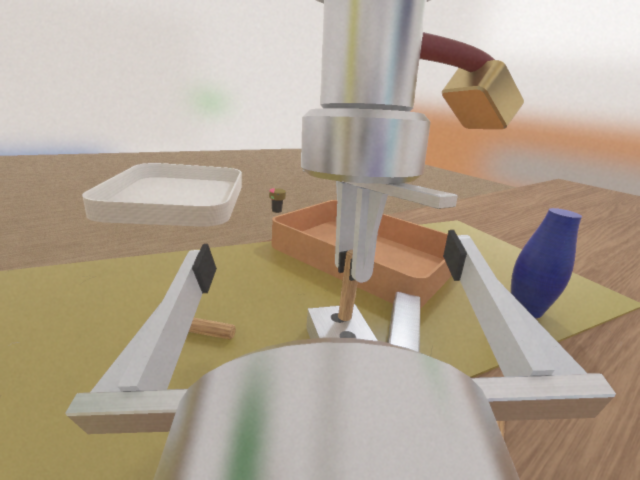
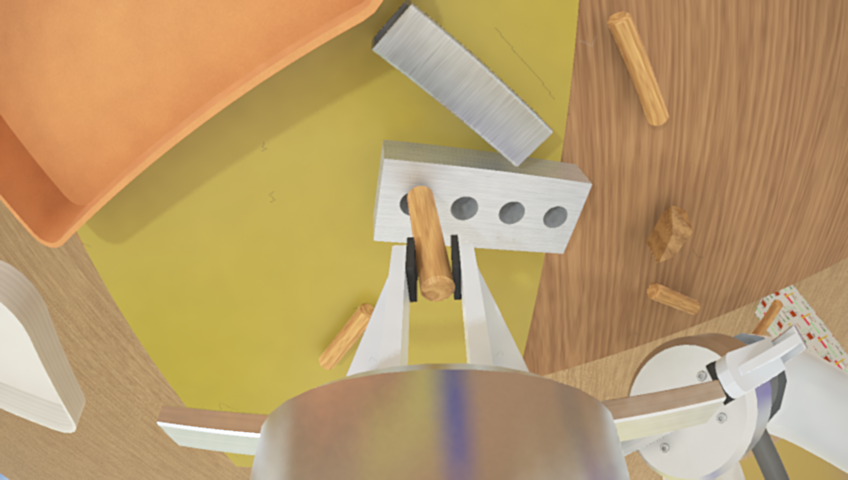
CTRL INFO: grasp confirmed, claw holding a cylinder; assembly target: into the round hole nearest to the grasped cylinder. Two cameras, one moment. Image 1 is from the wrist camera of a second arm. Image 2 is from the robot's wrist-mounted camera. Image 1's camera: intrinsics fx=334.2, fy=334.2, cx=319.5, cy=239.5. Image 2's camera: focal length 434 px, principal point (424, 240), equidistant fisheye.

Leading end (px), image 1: (344, 317)
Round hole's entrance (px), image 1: (338, 317)
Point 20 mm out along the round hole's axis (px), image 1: (341, 294)
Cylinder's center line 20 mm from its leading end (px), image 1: (348, 294)
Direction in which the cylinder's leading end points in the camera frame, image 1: [-0.09, 0.91, 0.40]
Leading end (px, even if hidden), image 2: (420, 195)
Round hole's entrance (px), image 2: (414, 204)
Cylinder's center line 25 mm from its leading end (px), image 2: (427, 234)
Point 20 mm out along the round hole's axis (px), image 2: (419, 234)
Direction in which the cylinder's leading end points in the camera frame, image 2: [-0.10, -0.60, 0.79]
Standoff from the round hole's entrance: 0.6 mm
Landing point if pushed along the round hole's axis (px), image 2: (420, 194)
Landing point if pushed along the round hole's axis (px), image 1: (344, 318)
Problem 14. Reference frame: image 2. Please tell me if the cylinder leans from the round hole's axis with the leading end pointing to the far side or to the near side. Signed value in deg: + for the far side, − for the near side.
0
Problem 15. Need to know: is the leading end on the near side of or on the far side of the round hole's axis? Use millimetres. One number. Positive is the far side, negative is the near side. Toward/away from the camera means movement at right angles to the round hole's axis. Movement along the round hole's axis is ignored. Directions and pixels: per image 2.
-3.7
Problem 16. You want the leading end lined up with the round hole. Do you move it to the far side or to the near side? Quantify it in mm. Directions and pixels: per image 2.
3.7 mm to the far side
